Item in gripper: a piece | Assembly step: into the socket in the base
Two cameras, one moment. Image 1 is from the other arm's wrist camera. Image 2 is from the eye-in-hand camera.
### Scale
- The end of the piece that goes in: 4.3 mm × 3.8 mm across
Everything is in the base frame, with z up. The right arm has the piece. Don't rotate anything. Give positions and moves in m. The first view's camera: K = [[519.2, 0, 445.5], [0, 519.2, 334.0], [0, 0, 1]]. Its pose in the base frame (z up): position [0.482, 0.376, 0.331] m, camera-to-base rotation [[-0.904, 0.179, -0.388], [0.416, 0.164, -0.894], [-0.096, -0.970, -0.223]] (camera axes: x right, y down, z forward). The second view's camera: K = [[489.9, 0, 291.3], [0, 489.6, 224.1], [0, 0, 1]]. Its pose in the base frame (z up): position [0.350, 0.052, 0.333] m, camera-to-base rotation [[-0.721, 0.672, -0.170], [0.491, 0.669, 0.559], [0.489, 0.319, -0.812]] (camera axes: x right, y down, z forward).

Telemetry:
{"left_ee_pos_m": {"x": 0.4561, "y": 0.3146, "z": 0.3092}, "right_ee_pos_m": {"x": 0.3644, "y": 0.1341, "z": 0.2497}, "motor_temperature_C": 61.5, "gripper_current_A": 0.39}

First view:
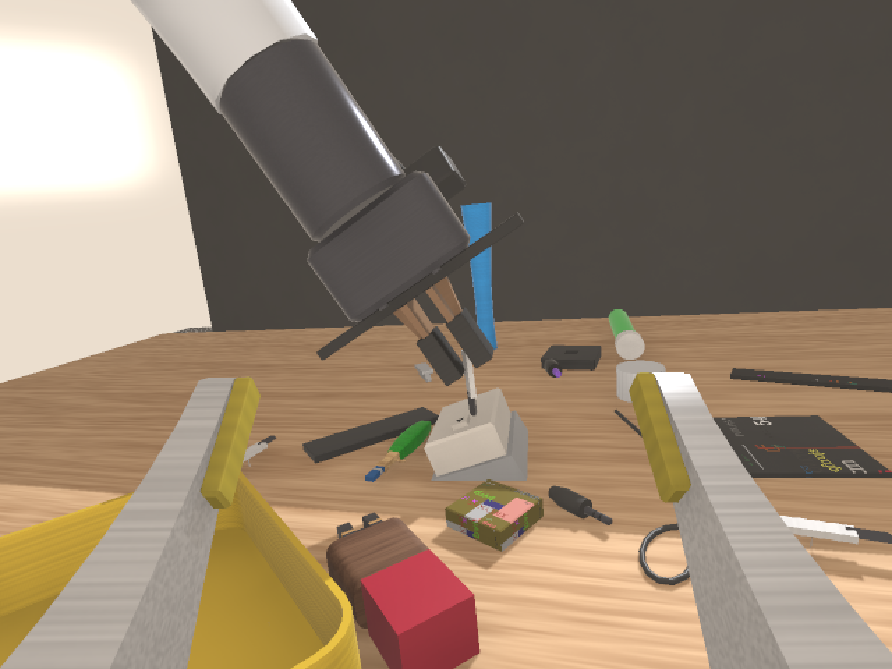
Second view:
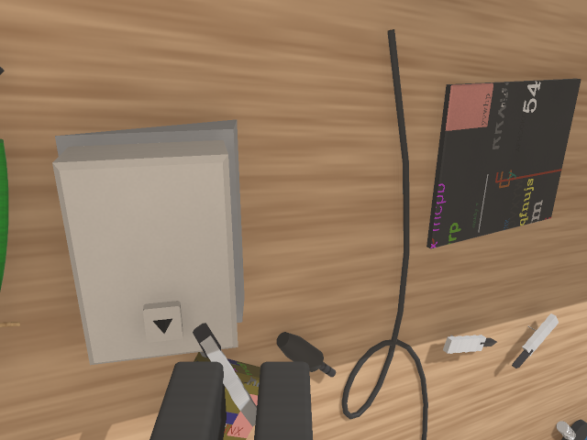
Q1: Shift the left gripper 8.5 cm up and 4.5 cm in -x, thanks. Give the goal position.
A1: {"x": 0.4111, "y": 0.3146, "z": 0.3942}
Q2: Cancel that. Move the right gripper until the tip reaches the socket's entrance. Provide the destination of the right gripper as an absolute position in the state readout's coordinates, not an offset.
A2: {"x": 0.3706, "y": 0.1274, "z": 0.2464}
